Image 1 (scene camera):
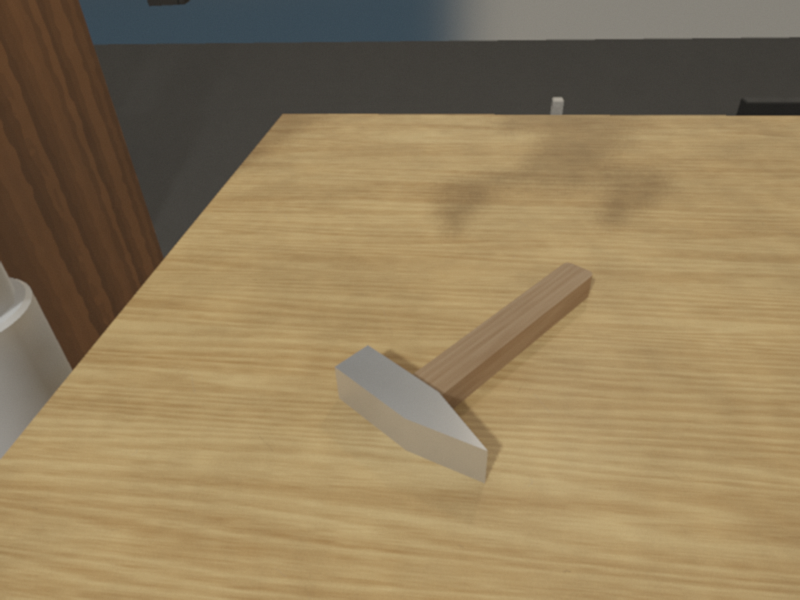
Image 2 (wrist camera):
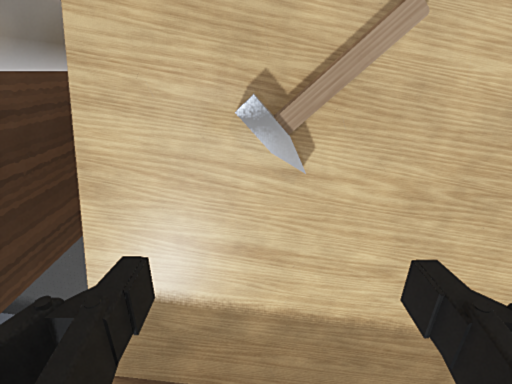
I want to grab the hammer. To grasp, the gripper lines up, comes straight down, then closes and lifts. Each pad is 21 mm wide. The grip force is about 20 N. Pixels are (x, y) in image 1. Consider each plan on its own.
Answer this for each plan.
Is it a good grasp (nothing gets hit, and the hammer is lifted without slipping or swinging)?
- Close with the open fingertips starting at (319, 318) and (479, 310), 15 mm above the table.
No
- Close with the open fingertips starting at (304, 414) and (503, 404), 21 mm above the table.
Yes
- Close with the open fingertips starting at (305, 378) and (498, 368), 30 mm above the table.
No
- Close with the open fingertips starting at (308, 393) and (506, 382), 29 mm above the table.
No
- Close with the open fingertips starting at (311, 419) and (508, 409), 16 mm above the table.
Yes
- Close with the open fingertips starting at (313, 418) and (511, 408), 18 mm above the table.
Yes
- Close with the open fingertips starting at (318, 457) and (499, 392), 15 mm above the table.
Yes
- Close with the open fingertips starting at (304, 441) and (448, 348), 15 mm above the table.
No
